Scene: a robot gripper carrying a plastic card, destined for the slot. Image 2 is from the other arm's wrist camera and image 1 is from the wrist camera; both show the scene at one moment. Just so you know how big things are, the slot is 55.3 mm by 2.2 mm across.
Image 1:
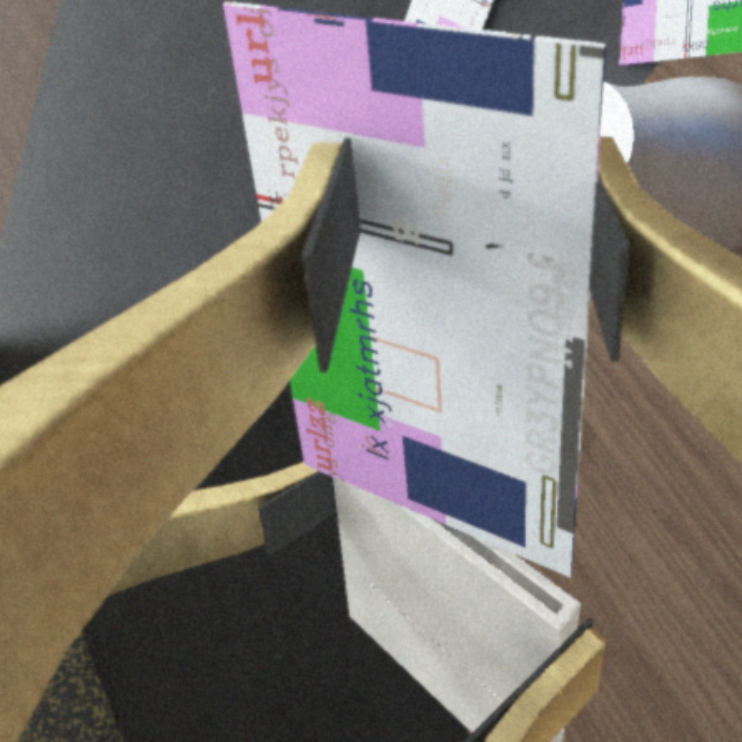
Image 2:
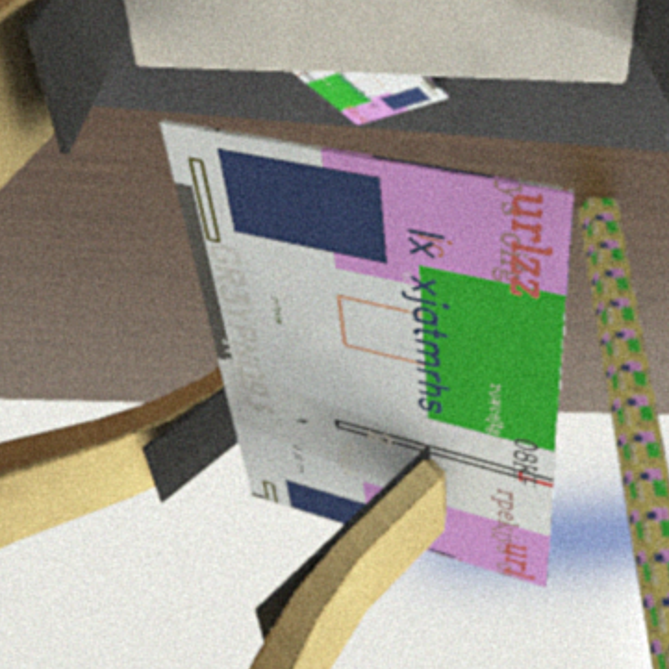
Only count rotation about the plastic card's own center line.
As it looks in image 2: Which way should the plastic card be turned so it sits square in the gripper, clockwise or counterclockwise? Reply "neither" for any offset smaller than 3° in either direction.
Clockwise

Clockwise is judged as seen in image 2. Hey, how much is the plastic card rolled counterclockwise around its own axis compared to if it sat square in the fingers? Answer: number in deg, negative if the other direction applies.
29

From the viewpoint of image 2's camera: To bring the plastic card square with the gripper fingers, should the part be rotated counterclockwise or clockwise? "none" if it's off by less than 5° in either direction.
Clockwise

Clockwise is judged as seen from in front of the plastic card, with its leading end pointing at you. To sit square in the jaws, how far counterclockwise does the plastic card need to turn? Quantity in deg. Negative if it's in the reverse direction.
-29
